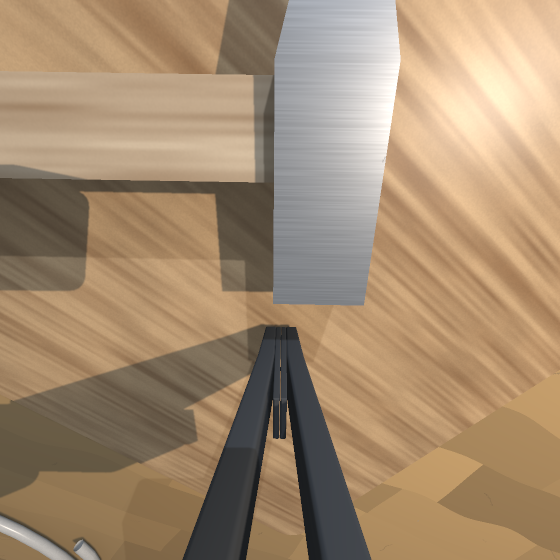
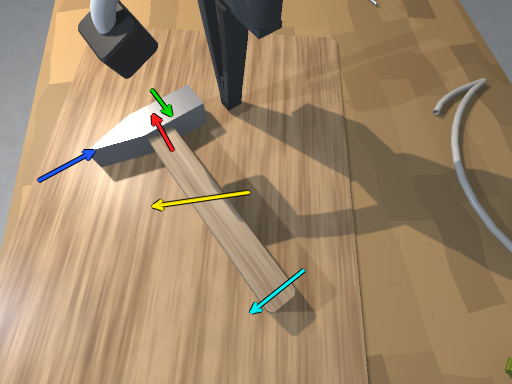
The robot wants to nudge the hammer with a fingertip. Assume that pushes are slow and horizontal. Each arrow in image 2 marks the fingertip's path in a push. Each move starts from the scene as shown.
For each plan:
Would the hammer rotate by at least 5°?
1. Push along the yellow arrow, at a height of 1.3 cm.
Yes
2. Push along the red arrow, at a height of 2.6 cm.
No
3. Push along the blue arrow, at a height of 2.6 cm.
No
